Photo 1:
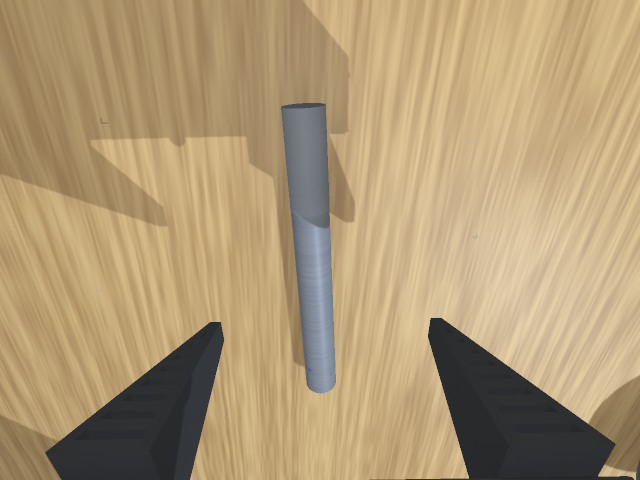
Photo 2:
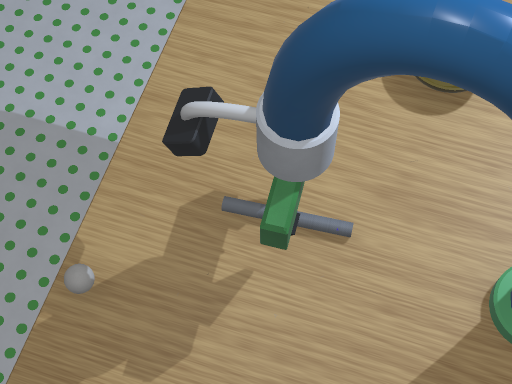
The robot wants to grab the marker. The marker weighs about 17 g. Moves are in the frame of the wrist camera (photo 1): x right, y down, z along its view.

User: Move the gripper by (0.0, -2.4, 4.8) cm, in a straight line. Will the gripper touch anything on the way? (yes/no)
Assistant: yes
